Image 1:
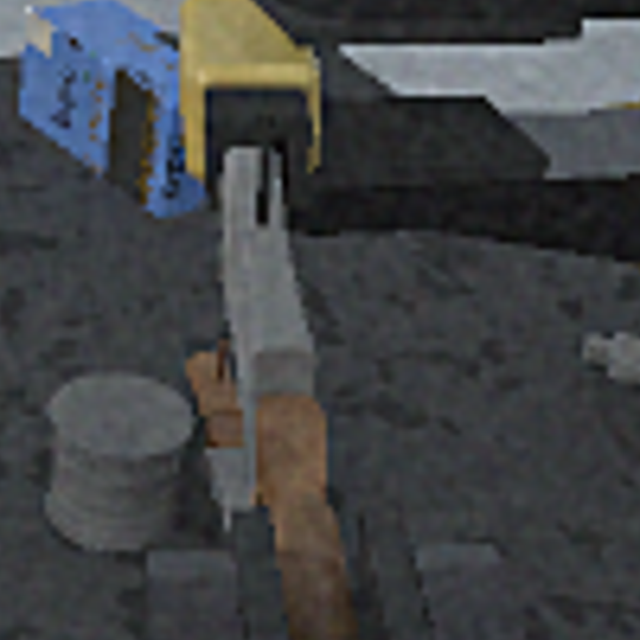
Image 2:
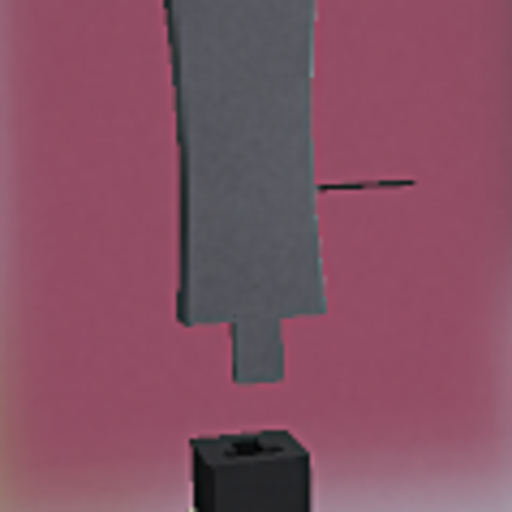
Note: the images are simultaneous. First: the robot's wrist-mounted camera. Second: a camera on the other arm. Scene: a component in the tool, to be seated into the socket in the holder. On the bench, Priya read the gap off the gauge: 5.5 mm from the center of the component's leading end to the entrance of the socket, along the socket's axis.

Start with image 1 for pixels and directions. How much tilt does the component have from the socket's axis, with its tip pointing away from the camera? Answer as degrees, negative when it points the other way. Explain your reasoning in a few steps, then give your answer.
If it were straight, the component would be seen about 30° from end-on
It's seen about 30° from end-on
Its tail end leans 30 - 30 = 0°
So: 0

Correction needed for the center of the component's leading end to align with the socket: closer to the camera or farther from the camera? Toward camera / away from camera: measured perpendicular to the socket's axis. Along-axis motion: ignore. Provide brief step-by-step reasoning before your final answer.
Image 1: tip at (243, 184), socket at (259, 164)
Image 2: tip at (254, 378), socket at (248, 446)
Let g be the gap along the axis, d the offset away from image 1's camera, and s the offset to the right in image 1
s ≈ -1.6 mm
In image 1 it looks 1.4 mm out along the axis: 0.49 g + 0.87 d + 0.01 s = 1.4
In image 2 it looks 5.9 mm out along the axis: 0.96 g - 0.11 d - 0.26 s = 5.9
Solving: g = 5.5 mm, d = -1.5 mm
So: Farther
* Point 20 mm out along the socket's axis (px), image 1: (281, 291)
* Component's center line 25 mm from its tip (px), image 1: (270, 356)
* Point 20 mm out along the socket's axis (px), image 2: (238, 213)
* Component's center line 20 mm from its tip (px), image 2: (245, 145)
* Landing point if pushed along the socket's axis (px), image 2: (257, 439)
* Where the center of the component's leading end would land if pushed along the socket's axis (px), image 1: (238, 152)
